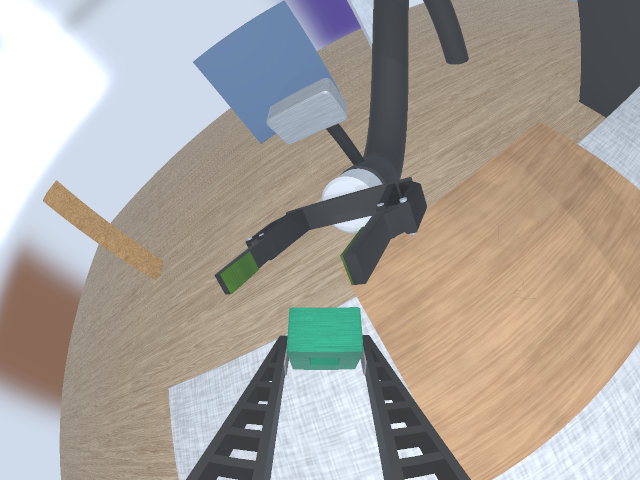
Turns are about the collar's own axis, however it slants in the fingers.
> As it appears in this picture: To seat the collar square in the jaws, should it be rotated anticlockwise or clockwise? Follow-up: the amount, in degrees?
0 deg

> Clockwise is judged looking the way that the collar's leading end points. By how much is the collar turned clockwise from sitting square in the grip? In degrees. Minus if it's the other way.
0
